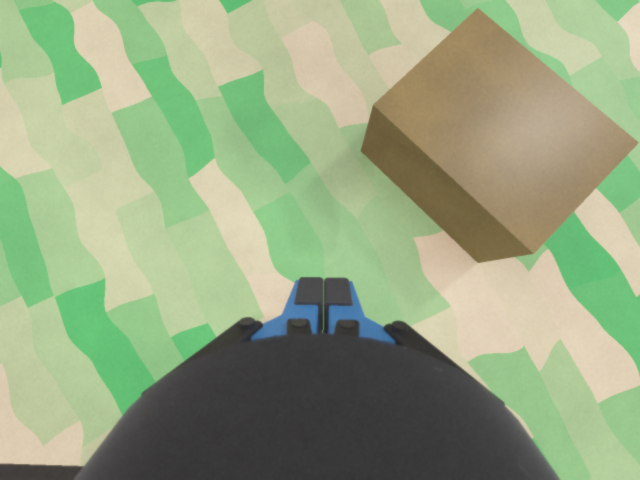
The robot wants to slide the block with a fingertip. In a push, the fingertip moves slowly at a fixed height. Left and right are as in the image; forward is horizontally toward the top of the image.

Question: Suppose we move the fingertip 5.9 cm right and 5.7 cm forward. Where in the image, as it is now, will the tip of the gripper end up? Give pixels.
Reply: (458, 167)

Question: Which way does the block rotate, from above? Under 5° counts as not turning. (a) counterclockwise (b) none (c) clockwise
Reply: b

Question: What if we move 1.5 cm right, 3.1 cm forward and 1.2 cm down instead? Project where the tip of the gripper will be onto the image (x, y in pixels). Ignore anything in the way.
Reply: (355, 232)
